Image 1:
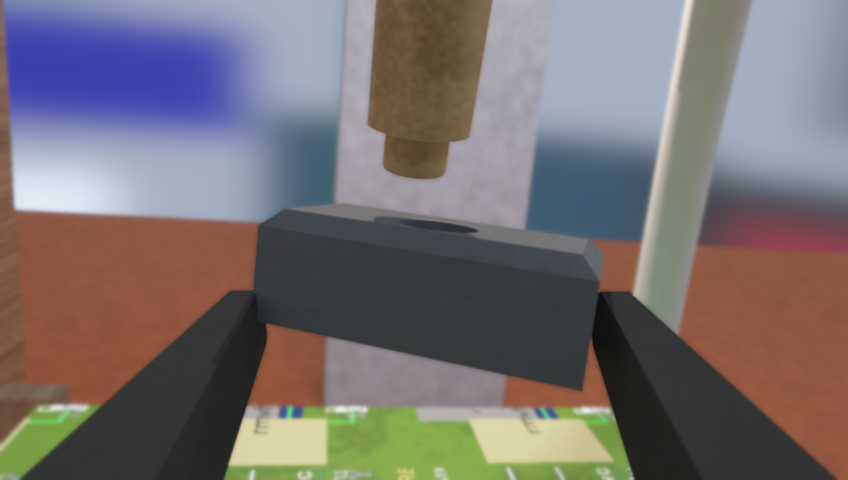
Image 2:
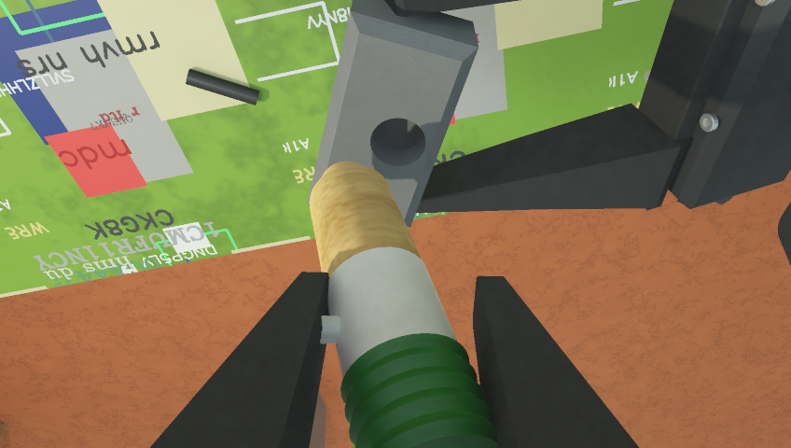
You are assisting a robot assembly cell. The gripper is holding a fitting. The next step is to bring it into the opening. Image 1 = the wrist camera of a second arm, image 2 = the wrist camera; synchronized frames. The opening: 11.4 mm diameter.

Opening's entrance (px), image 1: (438, 226)
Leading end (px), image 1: (413, 169)
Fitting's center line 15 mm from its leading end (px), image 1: (425, 71)
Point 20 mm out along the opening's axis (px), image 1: (456, 80)
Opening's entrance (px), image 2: (398, 142)
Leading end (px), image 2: (344, 181)
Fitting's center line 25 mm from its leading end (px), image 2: (369, 262)
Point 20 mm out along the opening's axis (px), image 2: (395, 201)
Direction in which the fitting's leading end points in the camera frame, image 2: [-0.24, -0.60, 0.76]
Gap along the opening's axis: 7.1 mm
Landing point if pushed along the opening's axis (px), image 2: (347, 162)
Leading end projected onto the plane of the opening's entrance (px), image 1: (408, 214)

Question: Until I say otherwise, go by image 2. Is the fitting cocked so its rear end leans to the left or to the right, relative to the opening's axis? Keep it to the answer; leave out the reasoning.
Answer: Right

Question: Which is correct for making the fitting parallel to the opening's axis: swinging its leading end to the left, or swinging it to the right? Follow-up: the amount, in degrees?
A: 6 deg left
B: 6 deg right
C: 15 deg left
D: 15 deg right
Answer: D

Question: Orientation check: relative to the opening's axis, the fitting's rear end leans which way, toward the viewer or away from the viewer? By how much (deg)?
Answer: 3 deg toward

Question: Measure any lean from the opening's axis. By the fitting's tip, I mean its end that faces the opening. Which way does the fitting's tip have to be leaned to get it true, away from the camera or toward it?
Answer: Toward

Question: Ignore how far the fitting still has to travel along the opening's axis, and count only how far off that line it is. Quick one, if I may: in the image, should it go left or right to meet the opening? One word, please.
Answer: right

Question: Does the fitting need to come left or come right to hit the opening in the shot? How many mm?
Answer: Right, 10.0 mm

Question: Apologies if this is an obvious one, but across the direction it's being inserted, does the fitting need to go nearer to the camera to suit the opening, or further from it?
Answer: nearer

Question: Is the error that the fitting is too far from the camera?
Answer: Yes

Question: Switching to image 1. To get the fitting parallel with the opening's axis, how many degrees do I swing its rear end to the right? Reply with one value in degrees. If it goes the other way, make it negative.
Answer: -1
